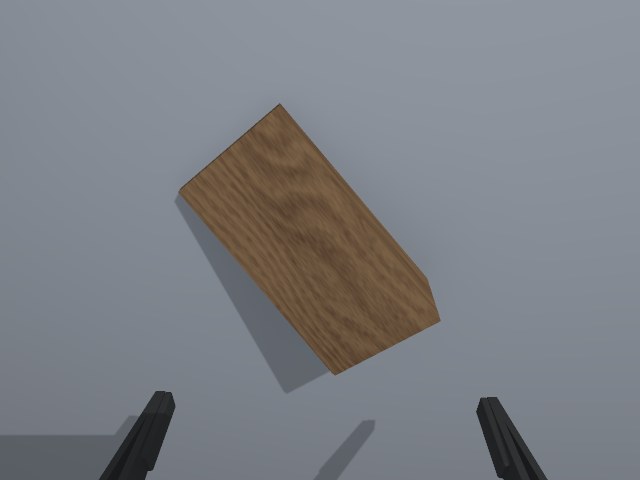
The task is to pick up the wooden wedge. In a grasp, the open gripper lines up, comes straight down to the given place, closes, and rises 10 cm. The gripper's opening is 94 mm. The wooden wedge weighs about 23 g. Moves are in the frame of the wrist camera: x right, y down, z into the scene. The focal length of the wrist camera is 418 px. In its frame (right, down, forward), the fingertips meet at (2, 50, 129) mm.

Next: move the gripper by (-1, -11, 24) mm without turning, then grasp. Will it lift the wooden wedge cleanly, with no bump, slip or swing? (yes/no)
no

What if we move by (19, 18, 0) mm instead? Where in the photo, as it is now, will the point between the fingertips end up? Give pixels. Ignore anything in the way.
(384, 459)

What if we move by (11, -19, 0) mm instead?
(361, 339)

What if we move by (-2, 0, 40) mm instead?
(318, 363)
